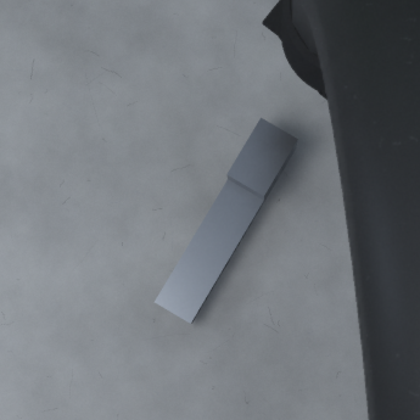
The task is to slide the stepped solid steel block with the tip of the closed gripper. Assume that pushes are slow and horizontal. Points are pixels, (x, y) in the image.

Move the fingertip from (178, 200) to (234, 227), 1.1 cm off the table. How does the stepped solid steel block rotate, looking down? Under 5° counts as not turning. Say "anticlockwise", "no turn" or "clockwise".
anticlockwise
